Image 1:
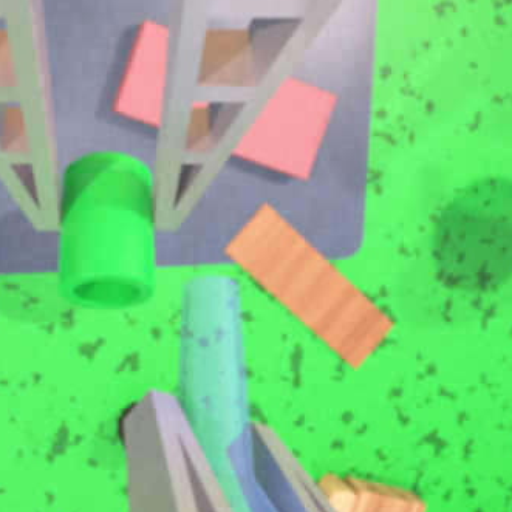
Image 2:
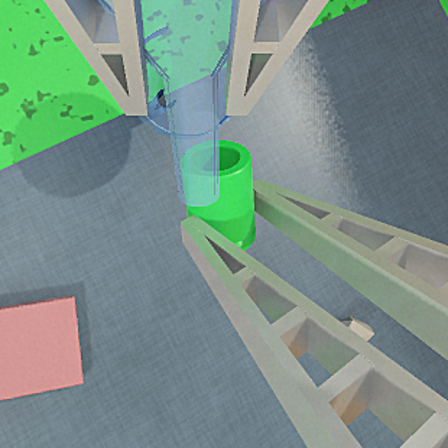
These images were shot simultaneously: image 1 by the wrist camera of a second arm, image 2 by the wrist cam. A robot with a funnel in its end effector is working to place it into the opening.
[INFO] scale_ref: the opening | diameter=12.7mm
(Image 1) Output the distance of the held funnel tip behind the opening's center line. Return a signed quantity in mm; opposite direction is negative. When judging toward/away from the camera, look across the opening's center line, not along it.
-14.2
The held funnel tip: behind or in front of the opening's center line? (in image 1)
In front
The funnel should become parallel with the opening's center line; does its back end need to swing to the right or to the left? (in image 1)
Right
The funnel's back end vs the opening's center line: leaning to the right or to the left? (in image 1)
Left
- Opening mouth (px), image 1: (106, 293)
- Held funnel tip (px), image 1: (210, 286)
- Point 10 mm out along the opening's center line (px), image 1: (106, 345)
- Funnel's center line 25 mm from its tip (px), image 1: (213, 446)
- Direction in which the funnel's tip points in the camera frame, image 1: [0.05, -0.89, 0.45]
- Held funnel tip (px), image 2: (199, 195)
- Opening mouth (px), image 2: (215, 157)
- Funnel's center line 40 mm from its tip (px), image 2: (186, 20)
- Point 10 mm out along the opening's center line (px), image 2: (212, 123)
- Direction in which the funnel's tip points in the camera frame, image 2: [0.08, 0.90, 0.44]
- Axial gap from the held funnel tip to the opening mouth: 4.9 mm
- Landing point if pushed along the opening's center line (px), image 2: (201, 213)
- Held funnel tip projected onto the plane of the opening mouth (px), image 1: (208, 258)
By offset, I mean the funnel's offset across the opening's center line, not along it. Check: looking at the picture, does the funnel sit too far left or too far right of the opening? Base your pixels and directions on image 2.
Too far left
